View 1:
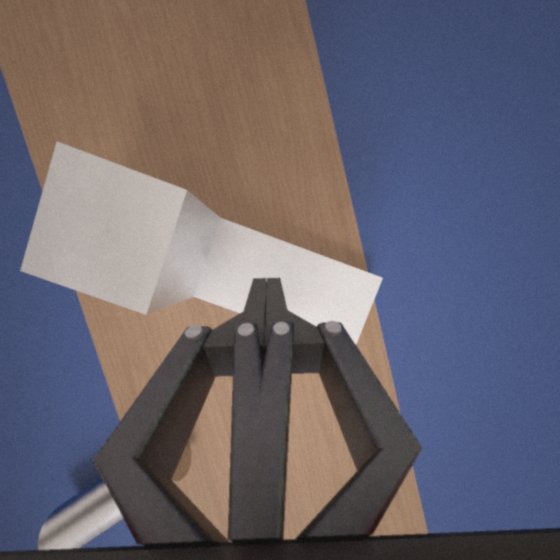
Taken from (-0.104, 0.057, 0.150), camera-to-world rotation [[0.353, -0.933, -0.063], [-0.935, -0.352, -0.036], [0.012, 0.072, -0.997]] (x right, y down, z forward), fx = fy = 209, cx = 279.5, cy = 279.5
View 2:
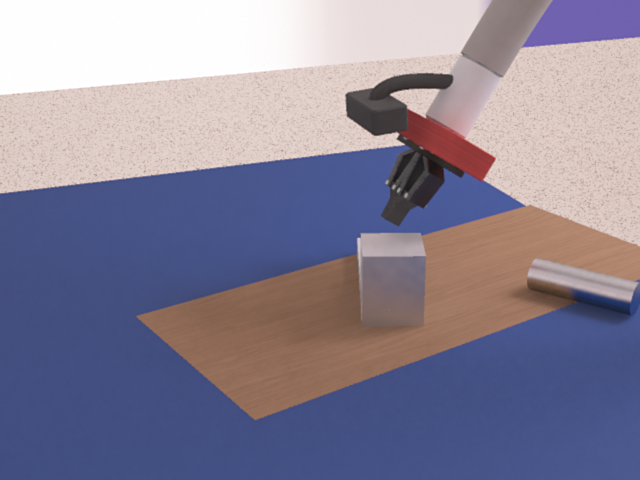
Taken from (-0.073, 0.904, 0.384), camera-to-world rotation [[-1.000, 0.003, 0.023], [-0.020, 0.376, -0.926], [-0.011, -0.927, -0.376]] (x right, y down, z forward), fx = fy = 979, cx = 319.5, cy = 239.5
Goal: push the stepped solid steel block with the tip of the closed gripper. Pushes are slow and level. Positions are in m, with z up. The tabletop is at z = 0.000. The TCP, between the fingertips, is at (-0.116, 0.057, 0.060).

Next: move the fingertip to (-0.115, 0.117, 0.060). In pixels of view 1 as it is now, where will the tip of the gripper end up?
(136, 240)

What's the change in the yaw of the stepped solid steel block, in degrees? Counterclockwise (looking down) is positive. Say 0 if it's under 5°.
0

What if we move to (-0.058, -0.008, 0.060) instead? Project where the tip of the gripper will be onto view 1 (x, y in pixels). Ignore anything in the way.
(458, 219)

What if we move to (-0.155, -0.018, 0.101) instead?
(477, 550)

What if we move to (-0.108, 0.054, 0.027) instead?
(280, 272)

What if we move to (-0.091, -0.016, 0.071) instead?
(468, 300)

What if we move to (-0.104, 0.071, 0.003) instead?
(258, 258)

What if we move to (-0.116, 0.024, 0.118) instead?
(443, 412)

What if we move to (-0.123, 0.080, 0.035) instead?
(225, 283)
